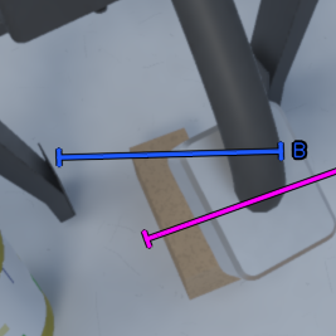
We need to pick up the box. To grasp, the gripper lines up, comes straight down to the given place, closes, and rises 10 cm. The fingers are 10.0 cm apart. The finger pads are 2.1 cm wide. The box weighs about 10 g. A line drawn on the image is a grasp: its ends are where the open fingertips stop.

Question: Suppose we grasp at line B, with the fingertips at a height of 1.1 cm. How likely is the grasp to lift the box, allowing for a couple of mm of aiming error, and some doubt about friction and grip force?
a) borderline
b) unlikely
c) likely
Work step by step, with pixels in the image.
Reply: Open fingertips: [59, 157] and [280, 151]
Way in: clear.
The fingers overlap it by 1.3 cm from their tips.
Width at the pads: 2.9 cm
Once gripped, the pads press on it about 10° from head-on.
Weight: about 10 g
Center of mass: [186, 212], 2.9 cm horizontally from the middle of where it's gripped
The pads can hold that.
Answer: c
